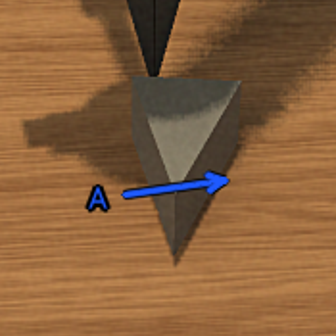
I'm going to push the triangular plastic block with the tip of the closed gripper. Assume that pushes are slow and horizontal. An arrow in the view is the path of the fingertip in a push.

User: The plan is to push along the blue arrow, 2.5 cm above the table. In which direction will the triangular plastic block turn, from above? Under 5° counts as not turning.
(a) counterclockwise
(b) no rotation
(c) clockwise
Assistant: a
